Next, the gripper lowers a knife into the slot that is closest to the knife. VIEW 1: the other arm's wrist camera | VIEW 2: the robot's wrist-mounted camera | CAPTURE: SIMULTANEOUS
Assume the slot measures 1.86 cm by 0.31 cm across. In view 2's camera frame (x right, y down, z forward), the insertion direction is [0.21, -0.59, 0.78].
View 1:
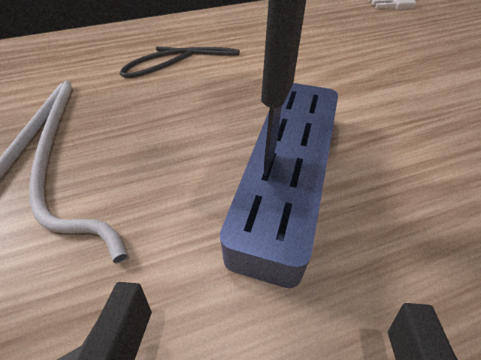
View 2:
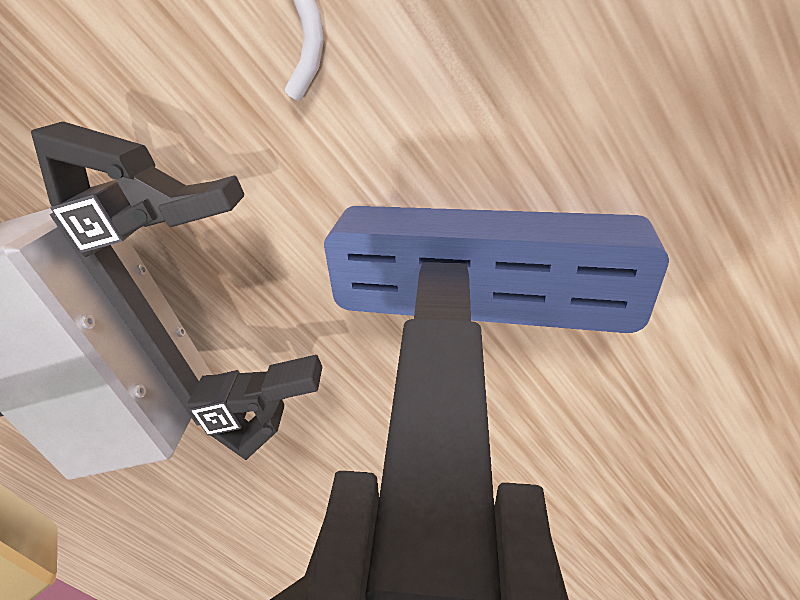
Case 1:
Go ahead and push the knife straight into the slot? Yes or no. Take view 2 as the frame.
No. Swing the knife's back end 6.0 degrees left, pivoting on its tip. Then guide it straight in.
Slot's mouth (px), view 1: (269, 166)
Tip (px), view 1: (269, 164)
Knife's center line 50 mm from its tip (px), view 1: (281, 58)
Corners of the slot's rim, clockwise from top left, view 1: (270, 152), (276, 153), (267, 181), (260, 179)
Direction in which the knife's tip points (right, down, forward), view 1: [-0.02, 0.71, 0.71]
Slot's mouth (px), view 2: (444, 262)
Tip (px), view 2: (444, 263)
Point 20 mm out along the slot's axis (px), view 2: (436, 294)
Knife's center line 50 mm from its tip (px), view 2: (440, 360)
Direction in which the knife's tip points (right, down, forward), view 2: [0.10, -0.59, 0.80]
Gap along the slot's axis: 1 mm
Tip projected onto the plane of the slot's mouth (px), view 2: (444, 262)
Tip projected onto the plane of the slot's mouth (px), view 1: (269, 166)
